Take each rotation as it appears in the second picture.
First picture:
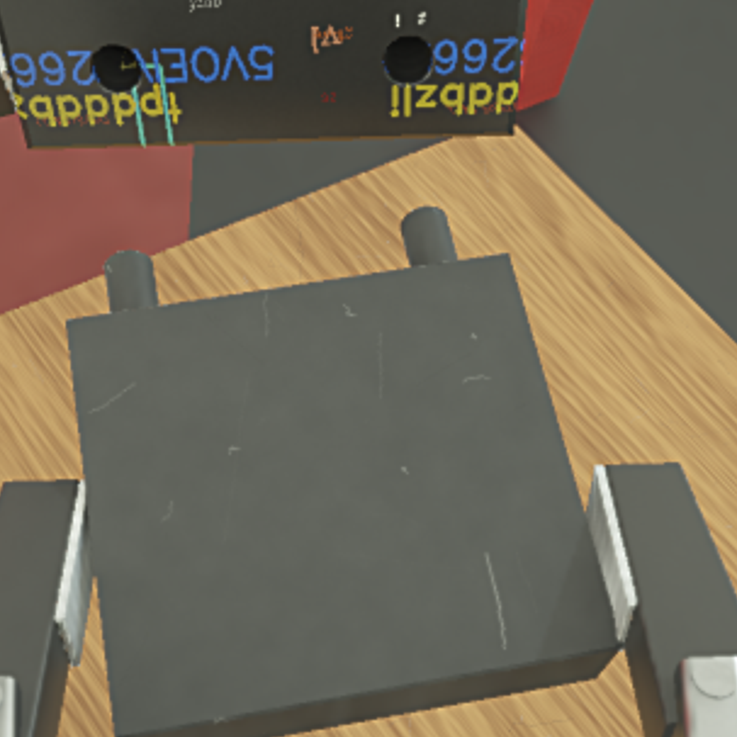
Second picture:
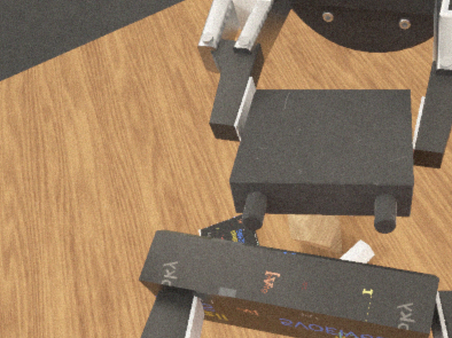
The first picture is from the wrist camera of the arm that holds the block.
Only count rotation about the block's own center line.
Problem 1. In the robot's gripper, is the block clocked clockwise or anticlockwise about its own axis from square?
Anticlockwise
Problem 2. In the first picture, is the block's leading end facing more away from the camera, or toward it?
Away
